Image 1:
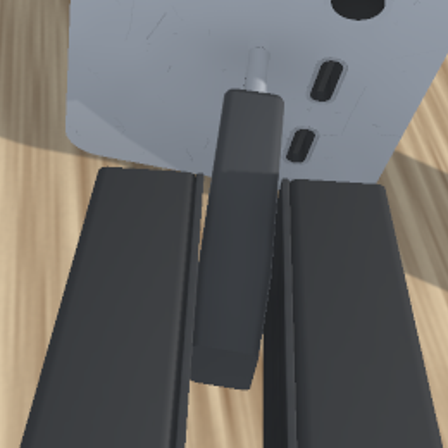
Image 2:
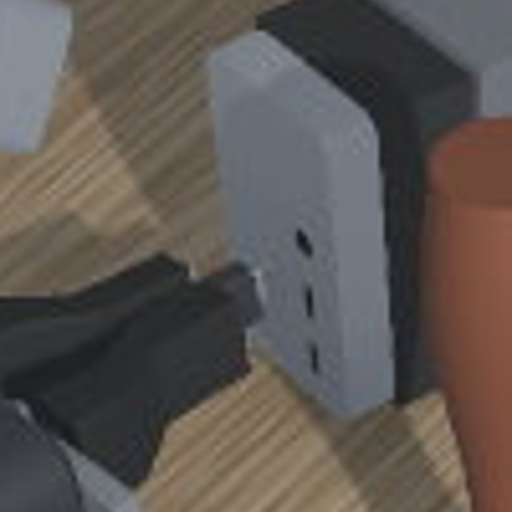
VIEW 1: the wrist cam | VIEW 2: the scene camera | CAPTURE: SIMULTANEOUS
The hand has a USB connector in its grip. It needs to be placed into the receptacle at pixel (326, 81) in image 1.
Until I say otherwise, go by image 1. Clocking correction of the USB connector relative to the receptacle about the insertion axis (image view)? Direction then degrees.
CW 5 deg

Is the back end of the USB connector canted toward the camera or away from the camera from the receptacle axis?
Away

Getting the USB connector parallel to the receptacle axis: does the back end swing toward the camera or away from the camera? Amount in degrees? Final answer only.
Toward, 4°

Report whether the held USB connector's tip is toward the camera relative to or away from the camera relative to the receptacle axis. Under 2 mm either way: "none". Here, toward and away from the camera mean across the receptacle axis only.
Toward

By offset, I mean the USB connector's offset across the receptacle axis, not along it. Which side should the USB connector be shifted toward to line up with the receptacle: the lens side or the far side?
the far side

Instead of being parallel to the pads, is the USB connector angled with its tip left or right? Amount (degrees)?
Right, 5°

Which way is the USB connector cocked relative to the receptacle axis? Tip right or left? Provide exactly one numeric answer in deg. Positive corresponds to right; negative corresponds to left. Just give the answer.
1
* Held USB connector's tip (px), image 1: (257, 65)
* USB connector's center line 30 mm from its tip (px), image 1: (222, 363)
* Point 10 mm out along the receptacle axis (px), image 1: (325, 156)
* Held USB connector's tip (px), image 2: (278, 274)
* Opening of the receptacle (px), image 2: (309, 302)
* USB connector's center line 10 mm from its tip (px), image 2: (239, 295)
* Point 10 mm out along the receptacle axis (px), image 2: (270, 320)
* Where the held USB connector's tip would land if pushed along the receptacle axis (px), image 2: (284, 271)
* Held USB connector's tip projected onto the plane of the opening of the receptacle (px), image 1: (258, 54)

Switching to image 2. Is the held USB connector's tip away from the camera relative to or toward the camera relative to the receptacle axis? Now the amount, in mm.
Away, 5 mm

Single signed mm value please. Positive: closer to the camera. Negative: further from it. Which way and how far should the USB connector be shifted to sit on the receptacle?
5

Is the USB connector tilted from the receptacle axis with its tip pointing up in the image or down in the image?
Up

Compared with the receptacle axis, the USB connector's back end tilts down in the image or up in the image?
Down
